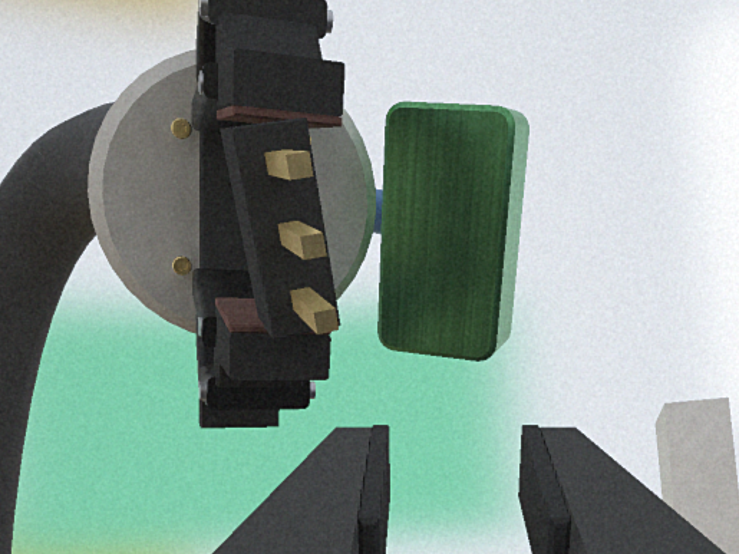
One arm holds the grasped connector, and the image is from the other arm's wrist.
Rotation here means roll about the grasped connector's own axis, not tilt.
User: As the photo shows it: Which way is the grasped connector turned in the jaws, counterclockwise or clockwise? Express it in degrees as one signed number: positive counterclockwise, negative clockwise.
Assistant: 13

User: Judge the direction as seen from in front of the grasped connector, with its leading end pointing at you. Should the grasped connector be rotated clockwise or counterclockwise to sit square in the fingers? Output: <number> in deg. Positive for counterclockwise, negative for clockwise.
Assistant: -13

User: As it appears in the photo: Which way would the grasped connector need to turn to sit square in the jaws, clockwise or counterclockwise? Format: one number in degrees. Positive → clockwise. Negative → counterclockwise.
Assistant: 13
